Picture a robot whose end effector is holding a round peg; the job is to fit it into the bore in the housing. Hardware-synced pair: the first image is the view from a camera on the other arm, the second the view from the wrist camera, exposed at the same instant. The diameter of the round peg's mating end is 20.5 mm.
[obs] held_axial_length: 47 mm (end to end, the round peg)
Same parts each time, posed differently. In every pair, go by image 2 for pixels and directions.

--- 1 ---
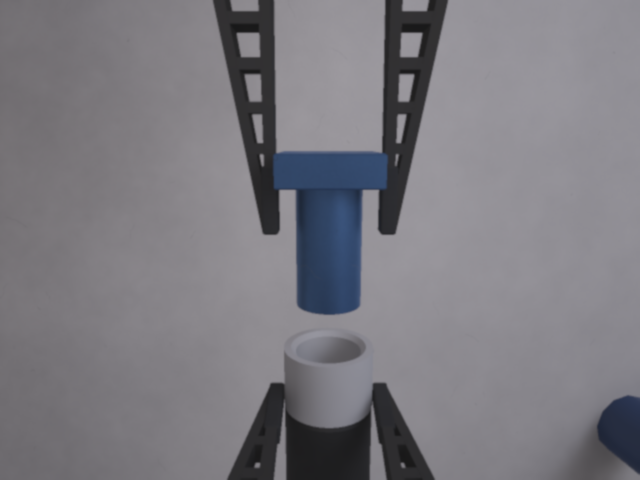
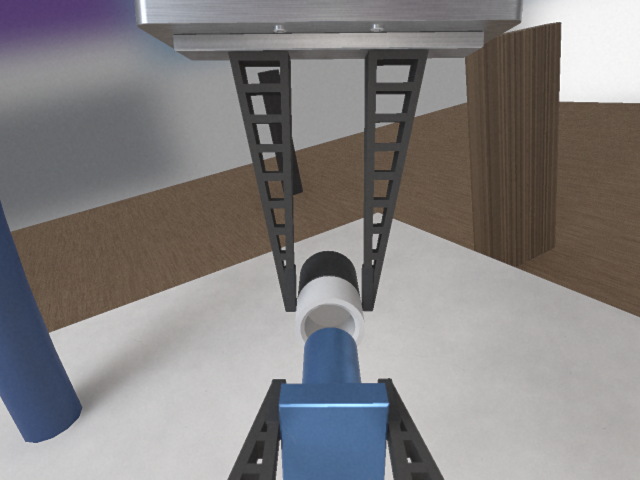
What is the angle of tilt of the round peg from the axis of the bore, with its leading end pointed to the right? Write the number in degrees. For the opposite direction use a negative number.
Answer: 0
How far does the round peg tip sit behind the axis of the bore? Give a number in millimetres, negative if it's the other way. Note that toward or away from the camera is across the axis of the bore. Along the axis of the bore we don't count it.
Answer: 0.0
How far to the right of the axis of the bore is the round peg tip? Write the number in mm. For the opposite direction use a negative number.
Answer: 0.0
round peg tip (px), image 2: (330, 350)
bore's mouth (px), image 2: (329, 329)
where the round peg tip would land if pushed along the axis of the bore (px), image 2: (329, 329)

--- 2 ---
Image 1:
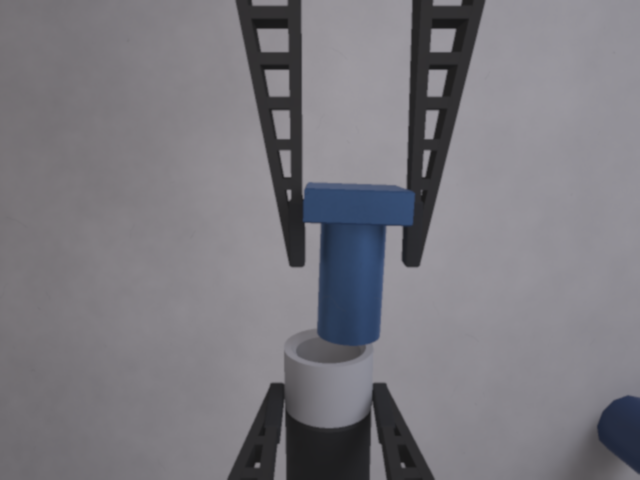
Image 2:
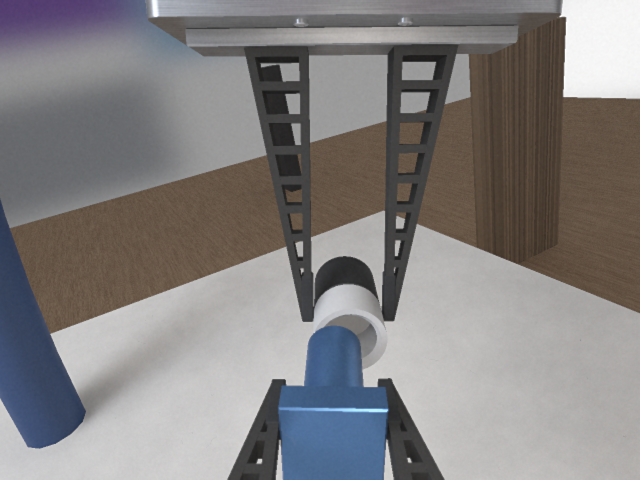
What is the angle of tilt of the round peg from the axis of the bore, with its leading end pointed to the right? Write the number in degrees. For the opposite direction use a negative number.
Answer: +2
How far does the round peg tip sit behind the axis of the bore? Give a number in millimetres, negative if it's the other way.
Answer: -0.5
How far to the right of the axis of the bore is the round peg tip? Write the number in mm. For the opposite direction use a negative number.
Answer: -6.4
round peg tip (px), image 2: (334, 347)
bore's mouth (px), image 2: (350, 341)
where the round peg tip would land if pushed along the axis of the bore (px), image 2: (333, 341)

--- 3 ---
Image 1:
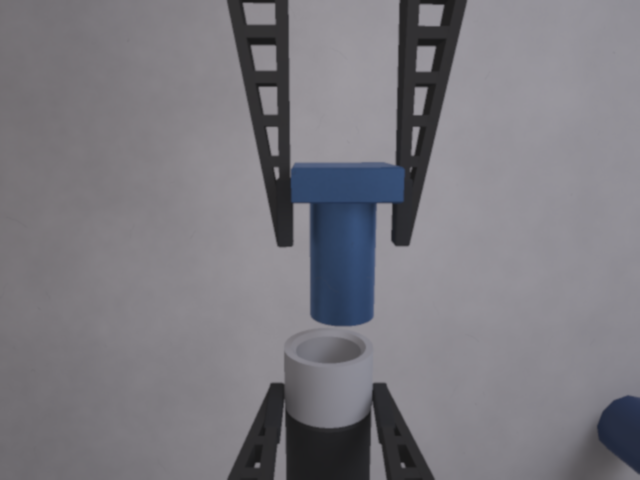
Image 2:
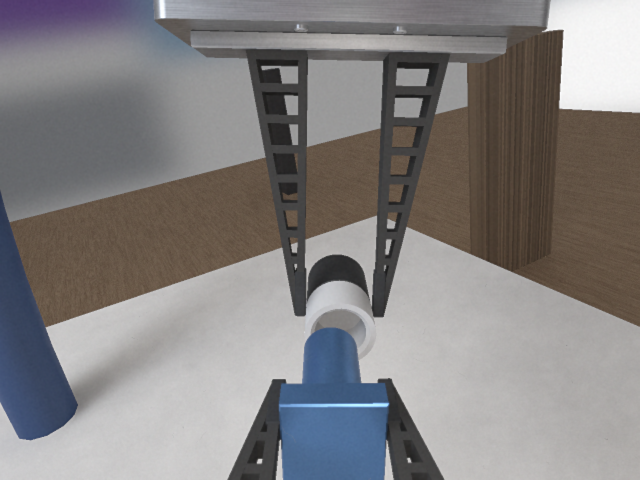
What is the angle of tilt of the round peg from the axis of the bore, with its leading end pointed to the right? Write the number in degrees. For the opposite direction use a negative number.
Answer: 0
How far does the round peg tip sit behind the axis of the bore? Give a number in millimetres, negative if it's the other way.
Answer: -0.7
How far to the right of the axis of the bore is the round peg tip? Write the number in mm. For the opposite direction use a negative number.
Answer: -4.2
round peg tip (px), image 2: (330, 350)
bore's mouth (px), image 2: (340, 335)
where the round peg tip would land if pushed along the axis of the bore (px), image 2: (330, 334)

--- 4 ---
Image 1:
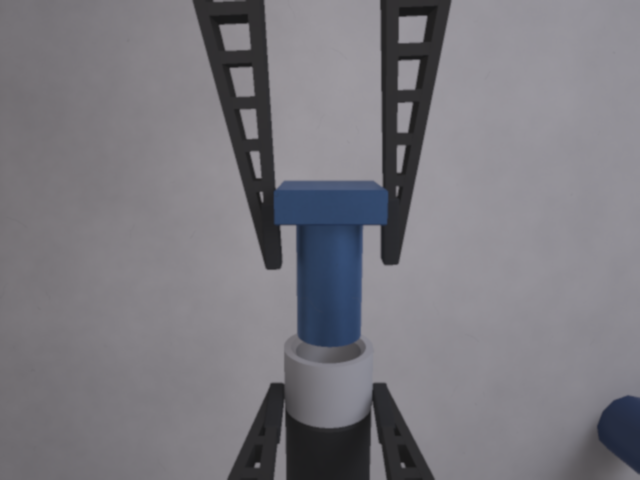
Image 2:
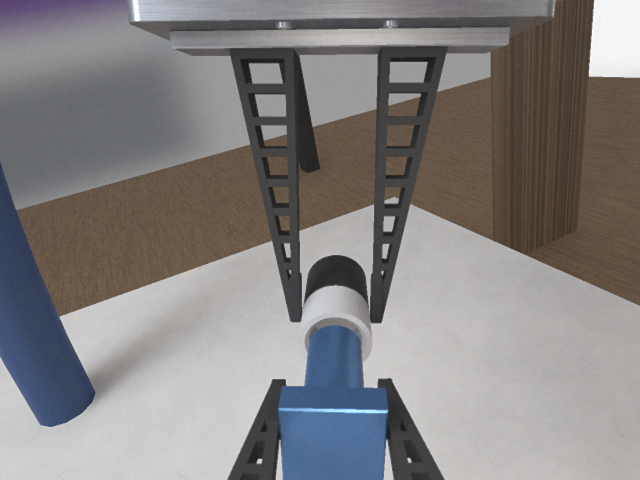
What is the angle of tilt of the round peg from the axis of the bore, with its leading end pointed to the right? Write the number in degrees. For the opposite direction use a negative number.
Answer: 0
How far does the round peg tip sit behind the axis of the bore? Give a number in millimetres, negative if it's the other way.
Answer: -2.1
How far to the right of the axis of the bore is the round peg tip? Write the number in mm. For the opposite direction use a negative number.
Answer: -0.2
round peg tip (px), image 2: (334, 347)
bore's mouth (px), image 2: (335, 343)
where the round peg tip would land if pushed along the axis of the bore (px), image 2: (335, 339)
